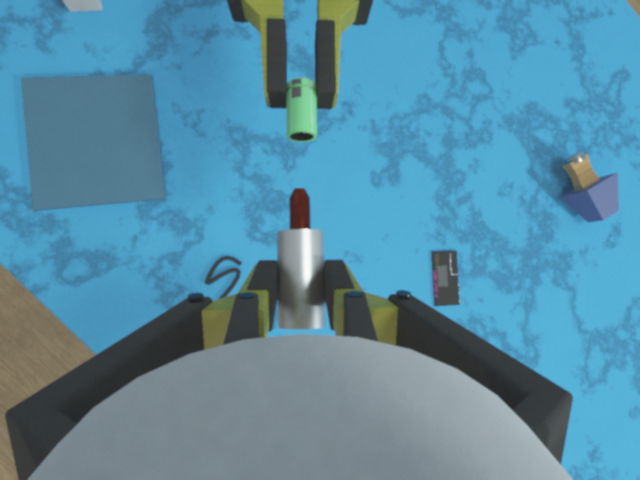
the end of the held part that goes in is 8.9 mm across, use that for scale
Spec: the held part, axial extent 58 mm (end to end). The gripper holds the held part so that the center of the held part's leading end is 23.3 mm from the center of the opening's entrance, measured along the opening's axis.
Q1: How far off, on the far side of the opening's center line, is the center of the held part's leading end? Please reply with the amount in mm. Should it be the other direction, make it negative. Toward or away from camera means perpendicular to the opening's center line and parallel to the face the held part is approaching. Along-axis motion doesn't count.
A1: -1.0

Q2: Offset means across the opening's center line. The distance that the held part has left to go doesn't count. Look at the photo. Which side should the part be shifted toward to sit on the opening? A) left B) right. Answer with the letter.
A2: B

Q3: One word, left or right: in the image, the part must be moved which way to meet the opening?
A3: right
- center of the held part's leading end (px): (299, 189)
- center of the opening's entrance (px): (301, 136)
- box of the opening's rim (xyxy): [290, 132, 313, 140]
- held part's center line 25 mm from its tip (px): (300, 247)
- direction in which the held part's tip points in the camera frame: [-0.02, -1.00, 0.09]
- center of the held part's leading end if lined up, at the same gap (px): (302, 189)
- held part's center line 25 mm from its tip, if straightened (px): (300, 247)
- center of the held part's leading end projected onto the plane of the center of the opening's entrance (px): (299, 135)
